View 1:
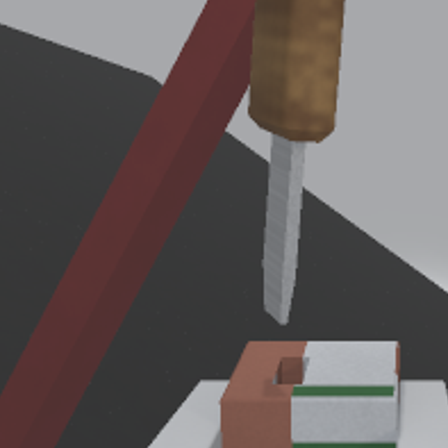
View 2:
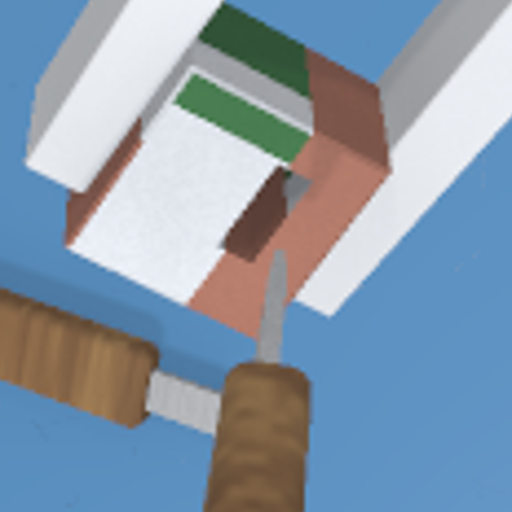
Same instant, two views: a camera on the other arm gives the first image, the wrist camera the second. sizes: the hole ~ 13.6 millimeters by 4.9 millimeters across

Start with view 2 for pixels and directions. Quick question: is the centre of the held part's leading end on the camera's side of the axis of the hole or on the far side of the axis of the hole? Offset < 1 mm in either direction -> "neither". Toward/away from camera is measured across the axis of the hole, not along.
far side
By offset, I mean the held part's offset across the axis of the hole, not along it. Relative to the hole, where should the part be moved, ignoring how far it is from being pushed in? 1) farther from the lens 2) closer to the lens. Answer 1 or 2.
2
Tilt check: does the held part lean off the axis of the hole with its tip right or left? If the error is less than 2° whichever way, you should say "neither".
right
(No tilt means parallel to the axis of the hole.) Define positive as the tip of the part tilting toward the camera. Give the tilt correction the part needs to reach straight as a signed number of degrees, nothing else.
2
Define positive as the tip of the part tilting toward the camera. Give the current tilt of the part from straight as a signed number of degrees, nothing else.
-2
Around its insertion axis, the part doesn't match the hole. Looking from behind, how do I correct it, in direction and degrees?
Clockwise by 24°
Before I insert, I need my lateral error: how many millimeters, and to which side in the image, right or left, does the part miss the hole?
0.7 mm, right
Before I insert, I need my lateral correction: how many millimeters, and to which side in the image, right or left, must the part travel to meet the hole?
0.7 mm, left
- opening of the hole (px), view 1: (291, 370)
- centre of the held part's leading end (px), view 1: (275, 316)
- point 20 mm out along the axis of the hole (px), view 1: (288, 253)
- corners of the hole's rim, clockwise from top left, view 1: (281, 357), (310, 357), (302, 384), (271, 384)
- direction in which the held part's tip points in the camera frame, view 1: [-0.09, 0.98, 0.19]
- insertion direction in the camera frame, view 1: [0.00, 0.98, 0.22]
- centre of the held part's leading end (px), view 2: (274, 281)
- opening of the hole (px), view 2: (264, 214)
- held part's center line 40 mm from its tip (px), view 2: (252, 496)
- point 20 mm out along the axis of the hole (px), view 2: (270, 311)
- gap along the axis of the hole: 0.85 cm
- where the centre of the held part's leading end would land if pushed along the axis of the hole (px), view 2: (271, 241)
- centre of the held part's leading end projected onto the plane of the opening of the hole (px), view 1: (276, 364)
